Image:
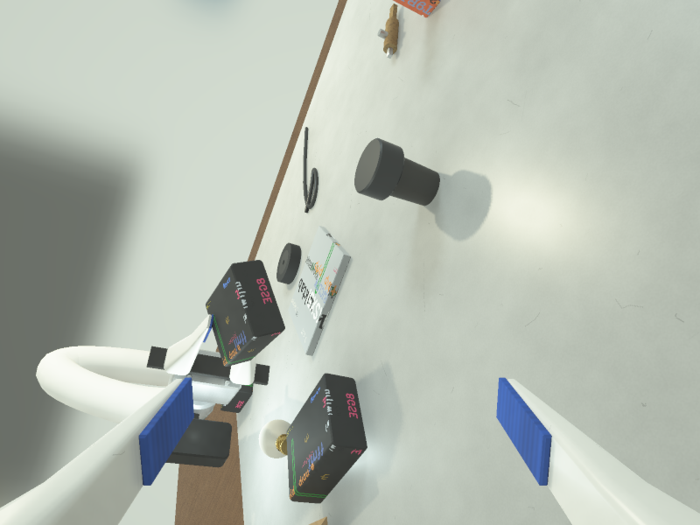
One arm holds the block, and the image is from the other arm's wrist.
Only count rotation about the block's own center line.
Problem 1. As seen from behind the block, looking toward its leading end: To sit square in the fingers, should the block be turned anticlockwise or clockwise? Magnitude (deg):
Anticlockwise, 26°
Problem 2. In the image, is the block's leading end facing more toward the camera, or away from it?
Toward
